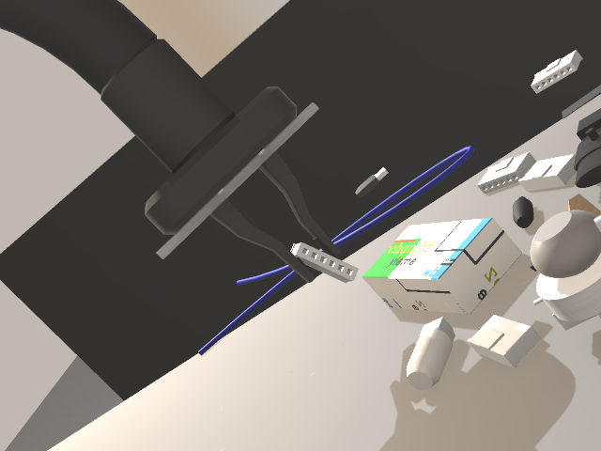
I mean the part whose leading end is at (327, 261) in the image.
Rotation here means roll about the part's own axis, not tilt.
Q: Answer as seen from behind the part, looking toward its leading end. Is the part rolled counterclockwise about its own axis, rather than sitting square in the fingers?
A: no
